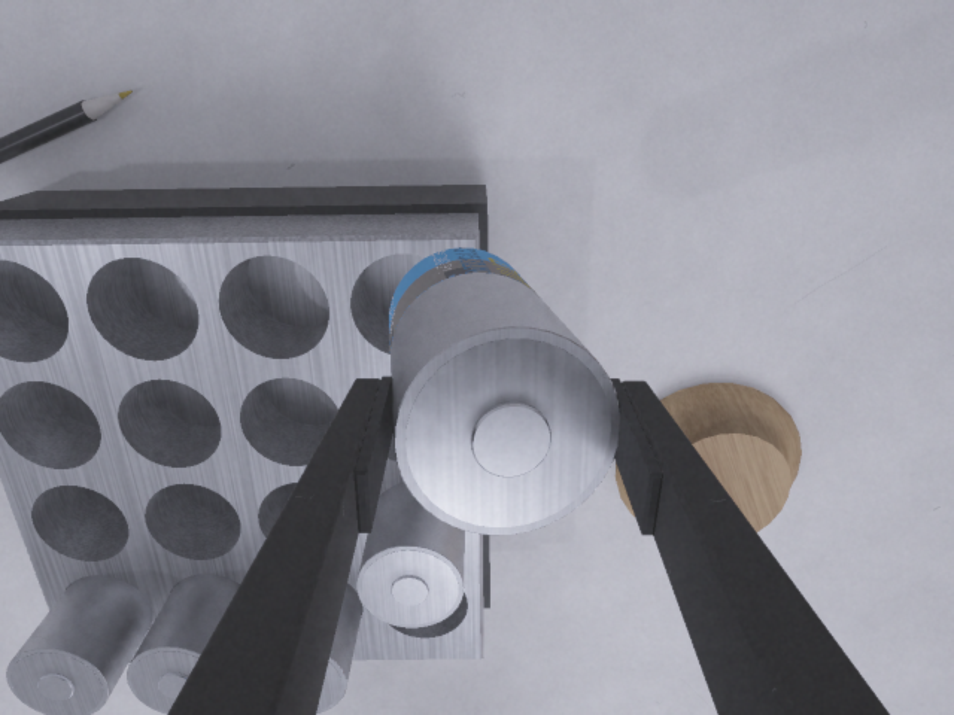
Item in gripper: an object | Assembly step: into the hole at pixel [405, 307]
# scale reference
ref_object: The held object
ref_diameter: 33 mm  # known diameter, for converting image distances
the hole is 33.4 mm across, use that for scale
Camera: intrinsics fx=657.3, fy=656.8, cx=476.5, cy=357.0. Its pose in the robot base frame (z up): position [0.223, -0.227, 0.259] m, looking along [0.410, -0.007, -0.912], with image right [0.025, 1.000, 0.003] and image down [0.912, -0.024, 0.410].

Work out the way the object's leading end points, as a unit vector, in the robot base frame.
[0.08, -0.13, -0.99]
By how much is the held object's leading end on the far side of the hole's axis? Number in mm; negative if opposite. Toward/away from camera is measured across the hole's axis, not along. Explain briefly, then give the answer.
Leading end at (461, 319), hole at (405, 307)
Gap along the axis ≈ 47.3 mm
Pushed straight in, it lands at (464, 261)
Its miss has a component of 55.5 px toward the camera
Scale that way ≈ 3.19 px/mm
Offset = 55.5 / 3.19 = 17.4 mm
Final answer: -17.4
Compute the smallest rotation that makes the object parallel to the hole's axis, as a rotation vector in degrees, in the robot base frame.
[8, 4, 0]
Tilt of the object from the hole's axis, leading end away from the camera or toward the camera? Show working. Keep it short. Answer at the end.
Leading end at (461, 319)
50 mm back along its center line: (497, 407)
If it were straight, that would be at (455, 430)
The difference has a component of 28.6 px toward the camera
At about 5.53 px/mm, that's 28.6 / 5.53 = 5.2 mm
Its rear end leans asin(5.2 / 50) = 6° that way, so its leading end points away from the camera
Final answer: away
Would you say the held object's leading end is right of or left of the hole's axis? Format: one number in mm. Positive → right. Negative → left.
+14.9
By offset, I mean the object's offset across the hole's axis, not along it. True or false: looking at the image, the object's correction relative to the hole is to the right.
False
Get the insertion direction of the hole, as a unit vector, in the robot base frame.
[0.00, 0.00, -1.00]
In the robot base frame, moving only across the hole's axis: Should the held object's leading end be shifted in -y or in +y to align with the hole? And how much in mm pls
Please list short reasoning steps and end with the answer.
Move right ≈ -14.9 mm, along [0.22, 0.98, 0.00]
Move away from the camera ≈ 17.4 mm, along [0.98, -0.22, 0.00]
y: -14.9 × 0.98 + 17.4 × -0.22 = -18.4 mm
Final answer: -y, 18.4 mm
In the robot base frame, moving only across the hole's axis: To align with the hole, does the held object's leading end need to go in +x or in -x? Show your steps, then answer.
Move right ≈ -14.9 mm, along [0.22, 0.98, 0.00]
Move away from the camera ≈ 17.4 mm, along [0.98, -0.22, 0.00]
x: -14.9 × 0.22 + 17.4 × 0.98 = 13.8 mm
Final answer: +x
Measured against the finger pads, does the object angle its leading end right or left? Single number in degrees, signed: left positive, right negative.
+8
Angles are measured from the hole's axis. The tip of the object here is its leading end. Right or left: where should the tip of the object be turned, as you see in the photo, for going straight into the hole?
right
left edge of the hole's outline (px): (350, 297)
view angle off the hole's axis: 21°
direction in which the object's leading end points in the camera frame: [-0.14, -0.33, 0.93]
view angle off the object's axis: 17°
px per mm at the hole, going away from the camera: 3.1
